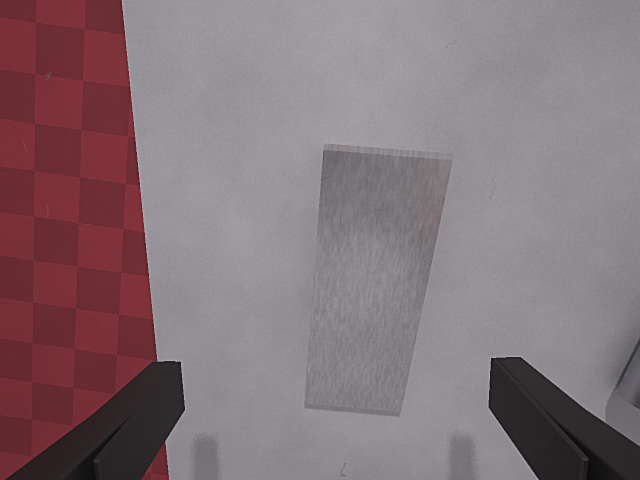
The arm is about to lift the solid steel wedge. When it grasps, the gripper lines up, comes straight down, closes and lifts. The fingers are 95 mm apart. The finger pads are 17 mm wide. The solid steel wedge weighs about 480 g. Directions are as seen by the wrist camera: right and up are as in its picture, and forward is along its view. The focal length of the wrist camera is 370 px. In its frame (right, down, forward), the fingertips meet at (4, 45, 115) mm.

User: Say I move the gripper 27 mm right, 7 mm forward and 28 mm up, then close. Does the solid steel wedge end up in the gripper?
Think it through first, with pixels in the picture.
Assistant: Open fingertips: (270, 293) and (560, 288)
Their height above the table: 26 mm
Way in: clear.
Between the pads: nothing. They close 8 mm short of it.
Answer: No.

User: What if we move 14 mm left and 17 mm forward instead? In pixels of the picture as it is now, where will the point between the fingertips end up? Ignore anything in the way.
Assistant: (294, 365)
